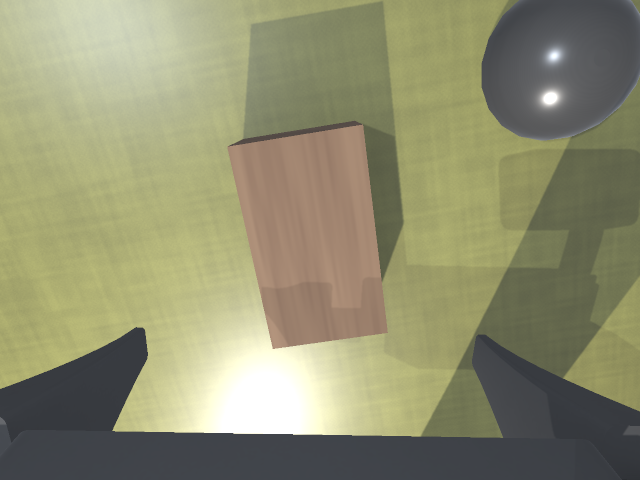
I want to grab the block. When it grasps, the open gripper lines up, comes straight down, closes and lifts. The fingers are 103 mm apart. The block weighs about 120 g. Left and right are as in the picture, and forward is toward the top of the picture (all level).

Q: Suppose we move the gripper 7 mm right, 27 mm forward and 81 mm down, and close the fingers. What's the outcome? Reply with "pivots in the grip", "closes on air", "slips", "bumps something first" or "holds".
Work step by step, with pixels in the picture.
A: Open fingertips: (220, 200) and (433, 206)
Their height above the table: 17 mm
Way in: clear.
The fingers overlap it by 21 mm from their tips.
Width at the pads: 57 mm
Once gripped, the pads press on it about 5° from head-on.
Weight: about 120 g
Center of mass: (314, 234), 15 mm horizontally from the middle of where it's gripped
The pads can hold that.
Answer: holds

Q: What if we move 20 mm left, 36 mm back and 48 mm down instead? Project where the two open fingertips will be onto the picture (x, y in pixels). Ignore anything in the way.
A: (154, 352) and (382, 356)

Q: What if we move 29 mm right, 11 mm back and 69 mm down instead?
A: (266, 282) and (479, 287)

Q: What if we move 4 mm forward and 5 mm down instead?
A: (150, 322) and (470, 329)
